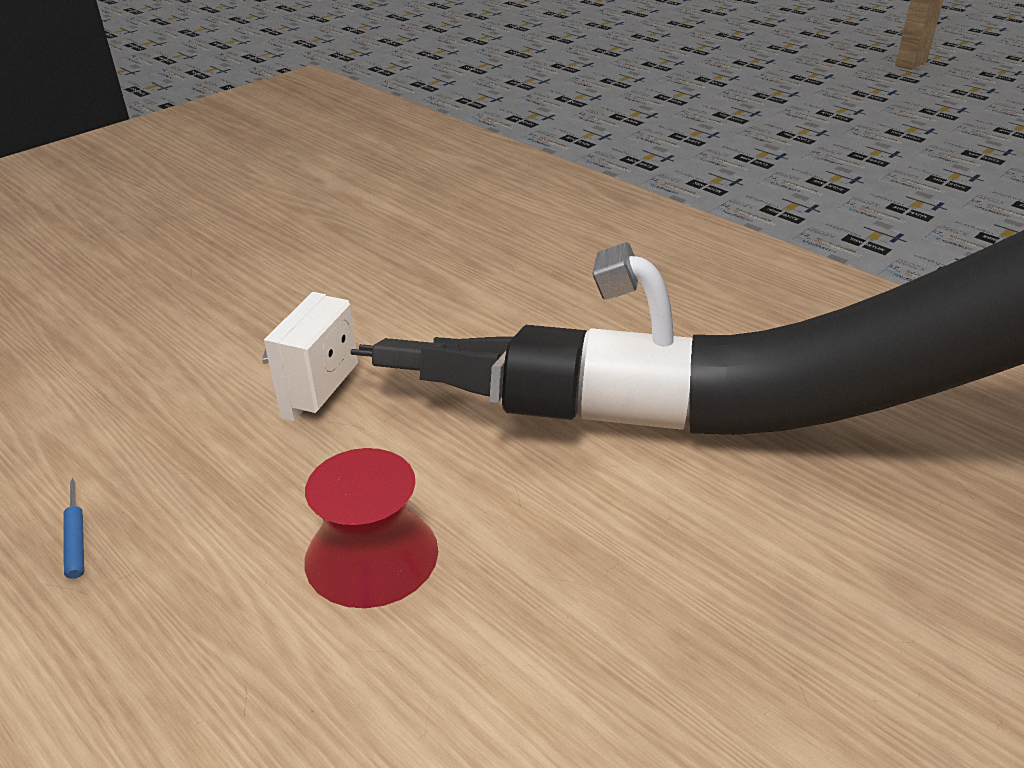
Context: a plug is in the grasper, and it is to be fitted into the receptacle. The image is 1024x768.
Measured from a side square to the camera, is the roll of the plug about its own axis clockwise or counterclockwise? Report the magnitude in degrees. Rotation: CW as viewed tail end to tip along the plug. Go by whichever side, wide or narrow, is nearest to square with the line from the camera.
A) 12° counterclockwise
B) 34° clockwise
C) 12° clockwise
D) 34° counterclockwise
A

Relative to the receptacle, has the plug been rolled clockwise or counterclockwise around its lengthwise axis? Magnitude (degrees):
25° clockwise

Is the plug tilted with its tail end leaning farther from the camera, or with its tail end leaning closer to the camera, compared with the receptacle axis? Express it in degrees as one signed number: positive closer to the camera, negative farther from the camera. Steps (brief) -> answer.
Tip at (355, 349)
30 mm back along its center line: (395, 353)
If it were straight, that would be at (392, 357)
The difference has a component of 2.5 px farther from the camera
At about 0.57 px/mm, that's 2.5 / 0.57 = 4.4 mm
Its tail end leans asin(4.4 / 30) = 8° that way, so its tip points closer to the camera
Final answer: -8

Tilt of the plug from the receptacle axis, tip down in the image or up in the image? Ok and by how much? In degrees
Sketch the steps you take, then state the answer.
Tip at (355, 349)
30 mm back along its center line: (395, 353)
If it were straight, that would be at (392, 357)
The difference has a component of 4.5 px up in the image
At about 1.39 px/mm, that's 4.5 / 1.39 = 3.2 mm
Its tail end leans asin(3.2 / 30) = 6° that way, so its tip points down in the image
Final answer: 6° down

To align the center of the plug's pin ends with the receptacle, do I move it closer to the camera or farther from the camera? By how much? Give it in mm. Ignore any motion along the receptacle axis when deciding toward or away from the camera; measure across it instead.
4.5 mm closer

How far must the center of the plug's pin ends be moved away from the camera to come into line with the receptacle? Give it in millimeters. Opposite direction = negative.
-4.5
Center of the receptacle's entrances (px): (337, 345)
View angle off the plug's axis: 72°
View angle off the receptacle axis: 62°
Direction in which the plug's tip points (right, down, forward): [-0.99, -0.10, 0.13]
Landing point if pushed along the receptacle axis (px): (340, 346)
